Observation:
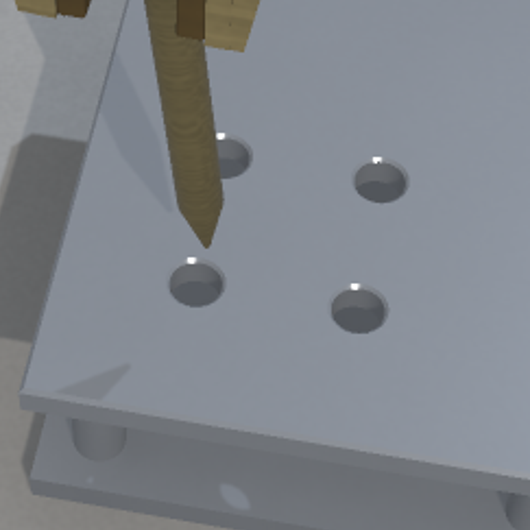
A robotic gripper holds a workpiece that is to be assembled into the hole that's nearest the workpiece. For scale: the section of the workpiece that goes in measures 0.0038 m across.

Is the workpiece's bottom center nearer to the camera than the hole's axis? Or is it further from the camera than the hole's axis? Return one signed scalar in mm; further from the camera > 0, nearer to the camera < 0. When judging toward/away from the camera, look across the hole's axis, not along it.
-2.3

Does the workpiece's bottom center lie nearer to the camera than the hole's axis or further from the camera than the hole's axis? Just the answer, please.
Nearer

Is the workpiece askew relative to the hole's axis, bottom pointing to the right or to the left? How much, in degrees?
7° right

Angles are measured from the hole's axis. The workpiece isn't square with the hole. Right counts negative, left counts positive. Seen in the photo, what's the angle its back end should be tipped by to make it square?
-7°
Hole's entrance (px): [195, 282]
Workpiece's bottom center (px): [207, 245]
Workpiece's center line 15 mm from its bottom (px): [188, 120]
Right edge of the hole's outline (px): [222, 283]
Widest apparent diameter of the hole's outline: 53 px
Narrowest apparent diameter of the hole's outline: 44 px
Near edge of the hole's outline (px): [194, 304]
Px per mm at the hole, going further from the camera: 9.3
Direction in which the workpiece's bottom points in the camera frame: [0.12, 0.49, 0.86]
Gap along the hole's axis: 8.4 mm
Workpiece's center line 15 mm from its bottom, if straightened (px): [212, 124]
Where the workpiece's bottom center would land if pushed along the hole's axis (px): [204, 304]
